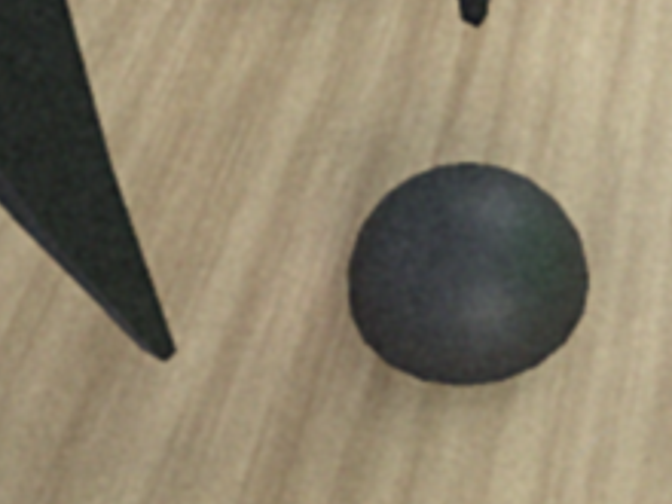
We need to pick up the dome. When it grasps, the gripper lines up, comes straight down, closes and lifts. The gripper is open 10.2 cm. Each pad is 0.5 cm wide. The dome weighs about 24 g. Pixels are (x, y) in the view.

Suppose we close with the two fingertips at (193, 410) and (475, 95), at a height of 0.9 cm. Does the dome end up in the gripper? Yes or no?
No
